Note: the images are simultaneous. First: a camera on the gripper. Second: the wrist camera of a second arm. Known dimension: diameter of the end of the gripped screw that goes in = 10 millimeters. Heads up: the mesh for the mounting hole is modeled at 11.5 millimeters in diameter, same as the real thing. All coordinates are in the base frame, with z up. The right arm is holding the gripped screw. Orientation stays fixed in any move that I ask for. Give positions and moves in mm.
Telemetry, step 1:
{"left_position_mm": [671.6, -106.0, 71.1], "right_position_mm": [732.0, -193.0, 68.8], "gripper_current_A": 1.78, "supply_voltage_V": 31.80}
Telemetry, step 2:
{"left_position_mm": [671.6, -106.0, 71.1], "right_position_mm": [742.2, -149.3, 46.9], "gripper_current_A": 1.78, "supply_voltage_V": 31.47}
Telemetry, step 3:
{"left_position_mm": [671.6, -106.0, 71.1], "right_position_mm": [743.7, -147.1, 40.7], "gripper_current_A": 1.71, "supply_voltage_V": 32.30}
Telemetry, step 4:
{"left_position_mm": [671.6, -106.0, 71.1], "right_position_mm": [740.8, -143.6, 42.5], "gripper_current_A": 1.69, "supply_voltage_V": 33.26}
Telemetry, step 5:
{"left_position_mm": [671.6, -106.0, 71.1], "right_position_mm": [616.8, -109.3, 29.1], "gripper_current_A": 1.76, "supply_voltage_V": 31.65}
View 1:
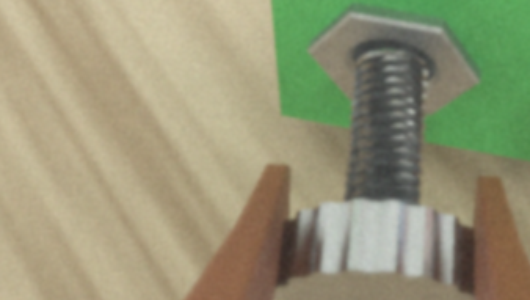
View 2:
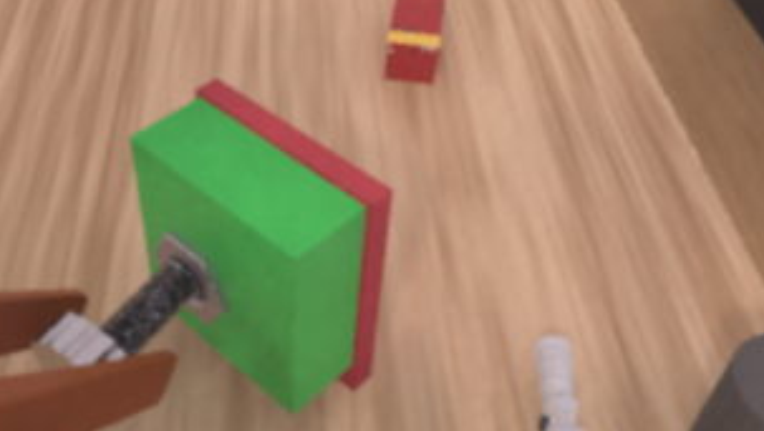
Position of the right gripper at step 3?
[743.7, -147.1, 40.7]
